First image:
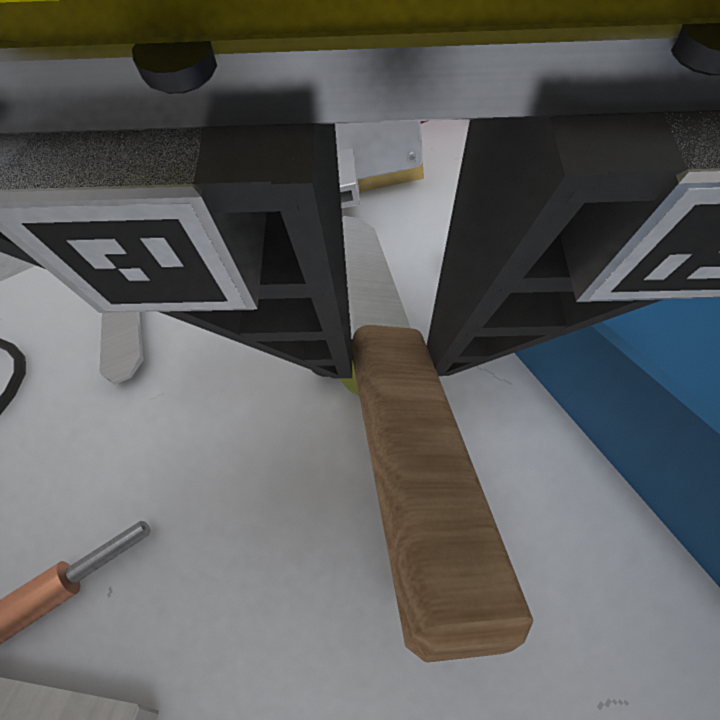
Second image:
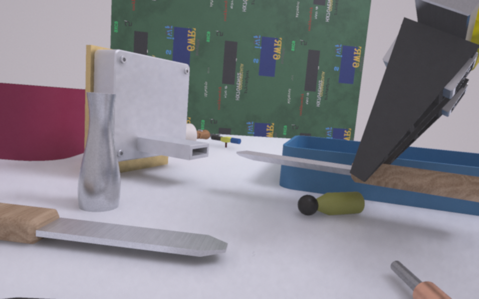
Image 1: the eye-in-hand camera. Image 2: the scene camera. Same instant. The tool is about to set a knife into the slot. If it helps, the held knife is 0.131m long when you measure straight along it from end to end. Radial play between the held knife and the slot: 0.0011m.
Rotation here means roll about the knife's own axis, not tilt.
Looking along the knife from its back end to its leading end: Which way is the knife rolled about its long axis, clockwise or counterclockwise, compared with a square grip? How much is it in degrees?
Clockwise, 14 degrees
